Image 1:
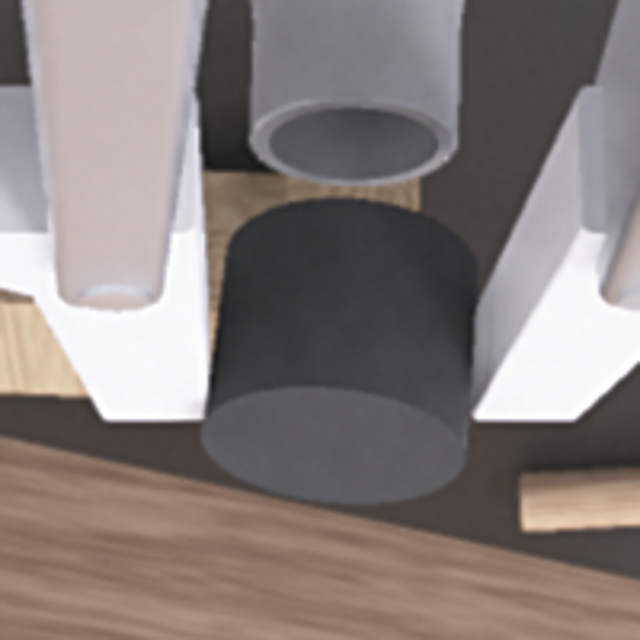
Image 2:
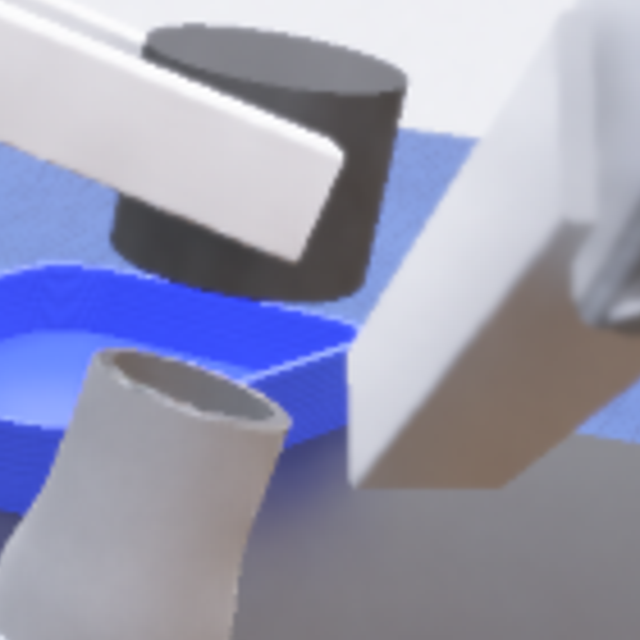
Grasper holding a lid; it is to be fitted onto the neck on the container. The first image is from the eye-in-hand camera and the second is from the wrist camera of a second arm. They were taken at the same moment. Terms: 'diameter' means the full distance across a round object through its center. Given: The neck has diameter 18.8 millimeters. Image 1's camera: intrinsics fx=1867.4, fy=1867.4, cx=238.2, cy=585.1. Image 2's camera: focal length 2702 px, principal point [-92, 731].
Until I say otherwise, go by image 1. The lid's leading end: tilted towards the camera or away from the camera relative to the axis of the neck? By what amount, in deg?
Away, 10°

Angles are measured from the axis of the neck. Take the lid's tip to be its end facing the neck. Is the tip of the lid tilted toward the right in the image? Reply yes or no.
yes

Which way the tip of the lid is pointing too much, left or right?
It points too much to the right.
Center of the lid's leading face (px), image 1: [351, 266]
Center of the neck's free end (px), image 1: [353, 145]
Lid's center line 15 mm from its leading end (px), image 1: [335, 417]
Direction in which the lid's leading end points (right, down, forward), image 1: [0.11, -0.93, 0.36]
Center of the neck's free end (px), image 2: [192, 385]
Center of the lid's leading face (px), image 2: [236, 262]
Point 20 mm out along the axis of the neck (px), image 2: [271, 171]
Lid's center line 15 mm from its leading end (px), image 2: [269, 93]
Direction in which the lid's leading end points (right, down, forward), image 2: [-0.13, 0.89, 0.44]
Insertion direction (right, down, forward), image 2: [-0.30, 0.88, 0.36]
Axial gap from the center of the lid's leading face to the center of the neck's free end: 11.6 mm
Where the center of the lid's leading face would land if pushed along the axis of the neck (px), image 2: [191, 384]
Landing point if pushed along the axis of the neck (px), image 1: [355, 145]
